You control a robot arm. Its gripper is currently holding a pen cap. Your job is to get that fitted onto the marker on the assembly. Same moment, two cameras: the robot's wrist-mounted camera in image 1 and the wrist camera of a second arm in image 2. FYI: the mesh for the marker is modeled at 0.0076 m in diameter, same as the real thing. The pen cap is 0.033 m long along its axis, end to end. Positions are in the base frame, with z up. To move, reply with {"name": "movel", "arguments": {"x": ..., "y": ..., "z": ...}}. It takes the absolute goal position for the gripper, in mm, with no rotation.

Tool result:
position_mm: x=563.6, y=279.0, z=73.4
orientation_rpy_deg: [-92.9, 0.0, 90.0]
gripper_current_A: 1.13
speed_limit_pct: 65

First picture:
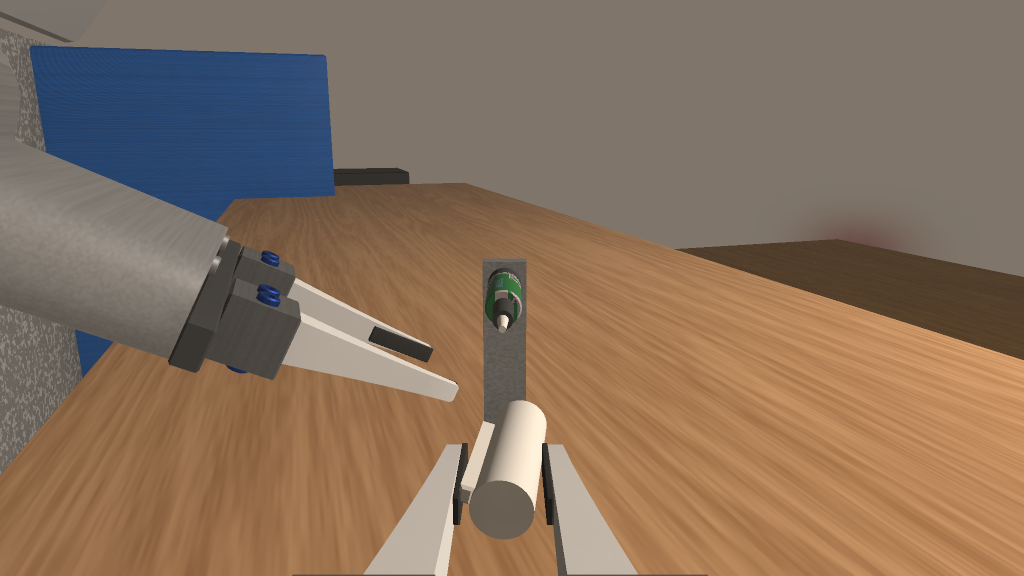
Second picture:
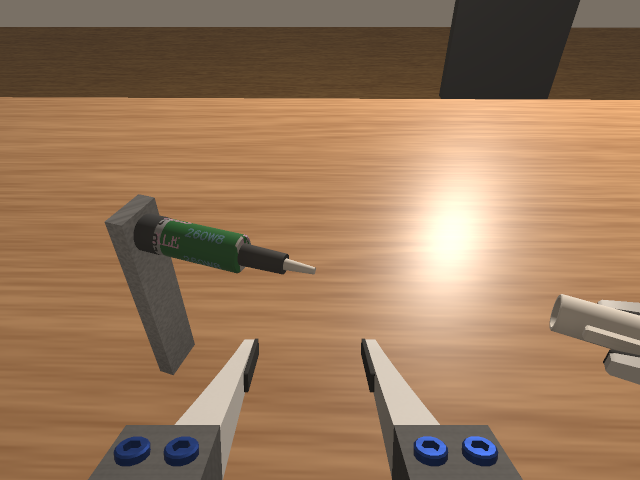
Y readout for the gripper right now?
279.0
